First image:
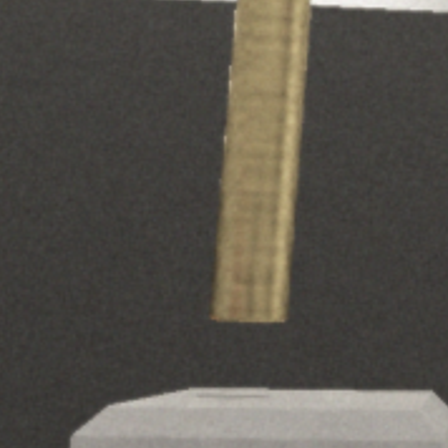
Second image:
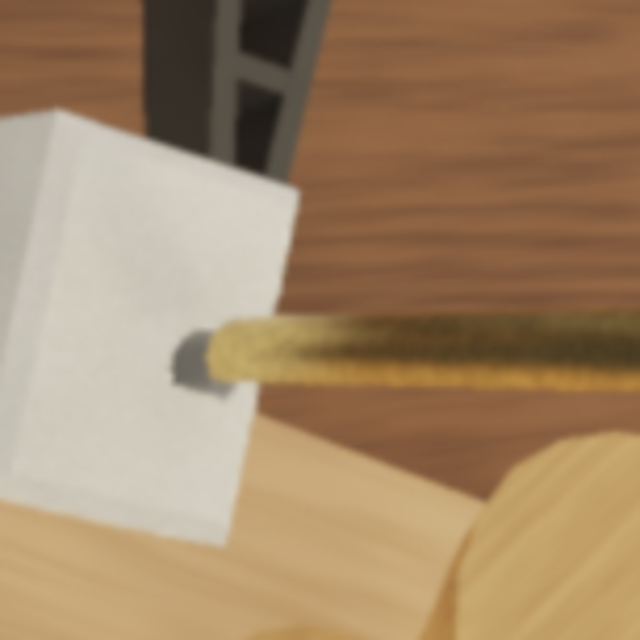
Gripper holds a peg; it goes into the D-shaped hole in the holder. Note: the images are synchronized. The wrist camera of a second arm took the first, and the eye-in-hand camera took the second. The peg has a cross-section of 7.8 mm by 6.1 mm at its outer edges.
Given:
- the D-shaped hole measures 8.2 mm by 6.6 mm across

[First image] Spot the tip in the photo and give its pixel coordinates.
[248, 320]
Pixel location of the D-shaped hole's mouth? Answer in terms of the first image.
[225, 395]
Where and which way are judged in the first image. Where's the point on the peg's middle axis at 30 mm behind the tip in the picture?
[272, 21]
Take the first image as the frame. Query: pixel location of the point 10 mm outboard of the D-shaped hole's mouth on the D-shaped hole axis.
[233, 288]
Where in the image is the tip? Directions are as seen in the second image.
[238, 357]
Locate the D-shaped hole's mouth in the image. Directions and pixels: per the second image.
[206, 368]
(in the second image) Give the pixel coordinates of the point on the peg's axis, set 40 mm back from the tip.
[576, 359]
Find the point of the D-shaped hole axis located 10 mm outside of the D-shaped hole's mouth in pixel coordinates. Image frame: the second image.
[273, 372]
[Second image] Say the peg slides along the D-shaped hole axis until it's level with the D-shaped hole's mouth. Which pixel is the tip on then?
[192, 355]
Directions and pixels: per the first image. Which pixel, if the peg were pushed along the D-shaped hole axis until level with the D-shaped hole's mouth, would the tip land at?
[243, 396]
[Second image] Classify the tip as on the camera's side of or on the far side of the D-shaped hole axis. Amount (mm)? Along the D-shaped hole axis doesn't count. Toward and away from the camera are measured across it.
camera's side, 1.7 mm
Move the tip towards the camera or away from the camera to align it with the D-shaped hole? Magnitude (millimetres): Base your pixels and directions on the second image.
away, 1.7 mm
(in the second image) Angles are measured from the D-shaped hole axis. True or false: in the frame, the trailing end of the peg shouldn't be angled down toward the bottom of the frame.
False
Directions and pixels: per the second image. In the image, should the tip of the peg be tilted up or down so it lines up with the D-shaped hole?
up
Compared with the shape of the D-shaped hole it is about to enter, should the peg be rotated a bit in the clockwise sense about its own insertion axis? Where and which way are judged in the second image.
Yes
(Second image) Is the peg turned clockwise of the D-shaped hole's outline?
No.
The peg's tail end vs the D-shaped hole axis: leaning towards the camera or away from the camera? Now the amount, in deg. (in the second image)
towards, 1°
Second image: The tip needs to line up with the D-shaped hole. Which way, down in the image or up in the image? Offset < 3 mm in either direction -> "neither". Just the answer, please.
neither
